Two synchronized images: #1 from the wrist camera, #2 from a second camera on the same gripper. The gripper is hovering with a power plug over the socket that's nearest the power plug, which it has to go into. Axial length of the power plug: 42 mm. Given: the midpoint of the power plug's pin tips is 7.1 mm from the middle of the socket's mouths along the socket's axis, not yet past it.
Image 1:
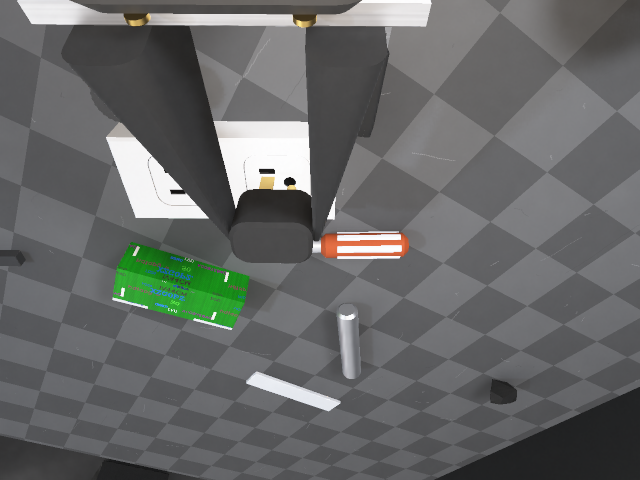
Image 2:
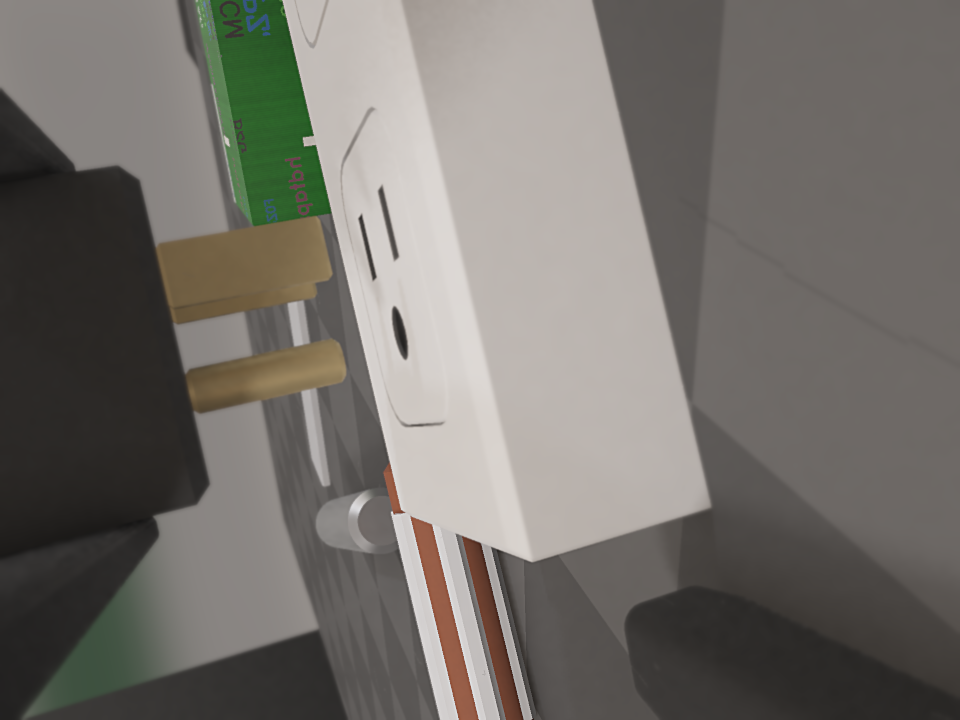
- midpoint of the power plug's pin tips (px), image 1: (279, 188)
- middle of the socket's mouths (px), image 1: (278, 182)
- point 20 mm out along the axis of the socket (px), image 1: (274, 205)
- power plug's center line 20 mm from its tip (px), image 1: (276, 213)
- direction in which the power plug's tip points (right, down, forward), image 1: [0.01, -0.66, 0.76]
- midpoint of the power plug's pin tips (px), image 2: (328, 305)
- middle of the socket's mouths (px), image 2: (387, 281)
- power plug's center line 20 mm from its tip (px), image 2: (134, 344)
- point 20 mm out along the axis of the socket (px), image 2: (203, 317)
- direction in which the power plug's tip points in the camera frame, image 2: [0.93, -0.22, 0.30]
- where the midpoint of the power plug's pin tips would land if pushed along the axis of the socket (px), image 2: (392, 293)
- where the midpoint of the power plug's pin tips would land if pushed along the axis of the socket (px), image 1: (281, 180)

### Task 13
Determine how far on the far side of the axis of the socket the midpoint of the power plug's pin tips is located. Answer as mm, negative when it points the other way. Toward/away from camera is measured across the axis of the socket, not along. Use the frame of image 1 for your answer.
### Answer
-1.4

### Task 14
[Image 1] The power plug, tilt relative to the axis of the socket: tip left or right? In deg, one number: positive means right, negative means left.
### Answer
0

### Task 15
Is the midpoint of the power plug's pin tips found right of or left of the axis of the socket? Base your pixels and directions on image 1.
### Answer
right
